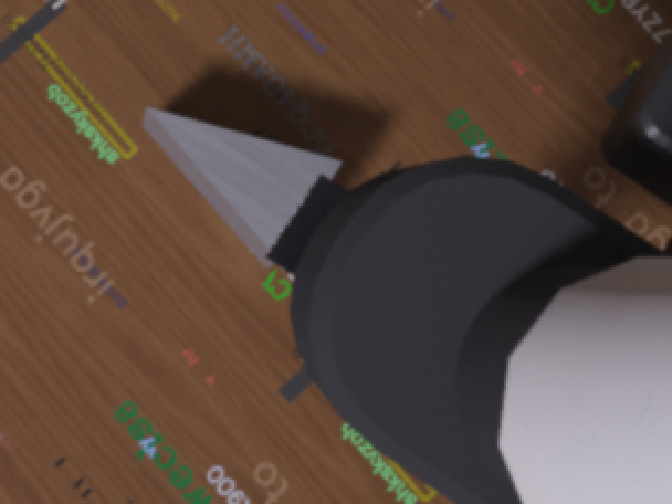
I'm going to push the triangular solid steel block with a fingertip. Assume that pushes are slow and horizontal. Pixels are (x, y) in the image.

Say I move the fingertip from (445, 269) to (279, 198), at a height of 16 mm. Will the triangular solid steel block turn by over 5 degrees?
No.
